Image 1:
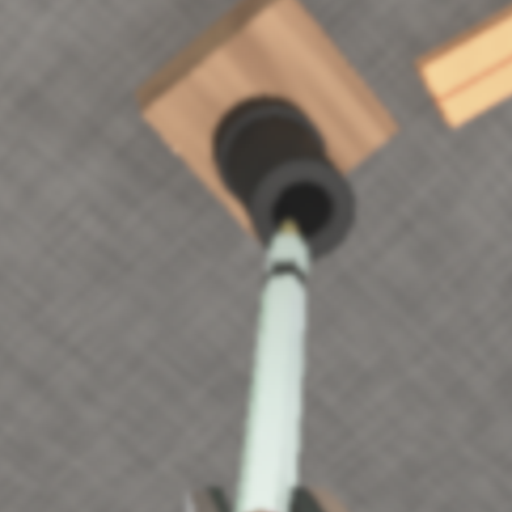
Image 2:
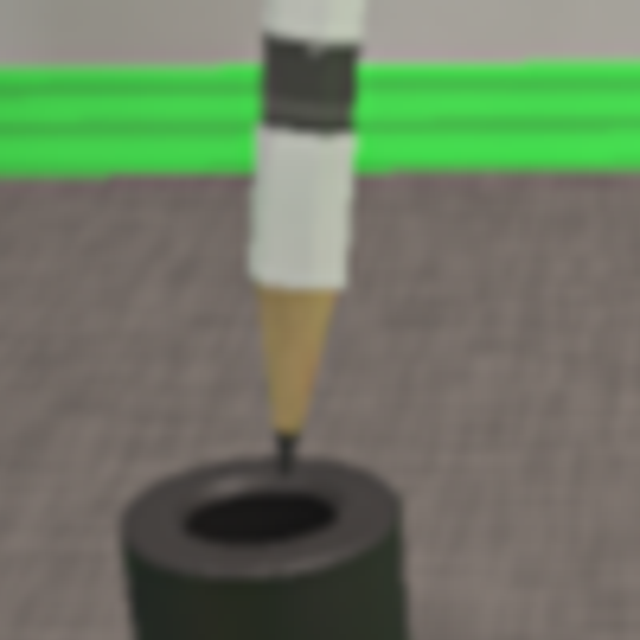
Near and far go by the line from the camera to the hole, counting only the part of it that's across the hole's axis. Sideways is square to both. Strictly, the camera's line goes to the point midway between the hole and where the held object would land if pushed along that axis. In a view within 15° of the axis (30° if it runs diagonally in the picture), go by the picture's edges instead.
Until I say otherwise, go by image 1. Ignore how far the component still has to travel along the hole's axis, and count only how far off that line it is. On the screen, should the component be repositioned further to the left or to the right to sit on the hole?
It should be repositioned further to the right.
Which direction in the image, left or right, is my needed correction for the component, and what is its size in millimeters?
Right, 3.4 mm
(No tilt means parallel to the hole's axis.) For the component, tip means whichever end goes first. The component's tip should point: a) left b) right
a
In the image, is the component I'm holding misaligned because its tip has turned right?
Yes
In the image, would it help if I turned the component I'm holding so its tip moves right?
No
